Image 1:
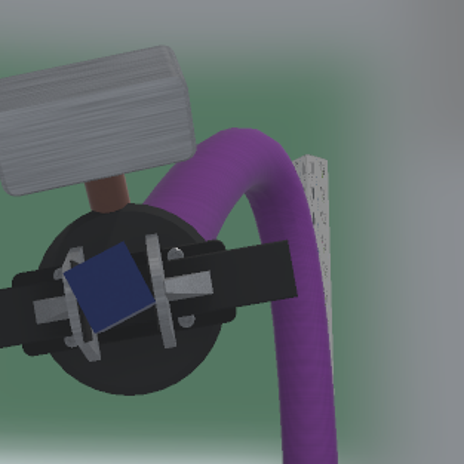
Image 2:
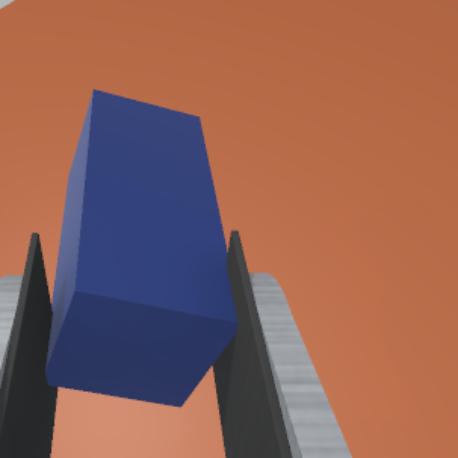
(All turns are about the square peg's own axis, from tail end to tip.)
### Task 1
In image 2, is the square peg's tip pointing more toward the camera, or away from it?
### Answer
Away
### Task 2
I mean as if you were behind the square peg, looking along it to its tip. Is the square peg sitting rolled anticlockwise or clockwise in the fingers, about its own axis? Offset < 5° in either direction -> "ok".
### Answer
Clockwise
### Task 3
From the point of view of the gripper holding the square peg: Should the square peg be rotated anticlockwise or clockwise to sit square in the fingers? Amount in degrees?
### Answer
18° anticlockwise
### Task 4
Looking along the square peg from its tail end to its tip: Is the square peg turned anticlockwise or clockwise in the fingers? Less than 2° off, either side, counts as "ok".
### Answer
Clockwise
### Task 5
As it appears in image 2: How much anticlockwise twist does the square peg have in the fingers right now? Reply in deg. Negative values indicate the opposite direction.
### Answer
-18
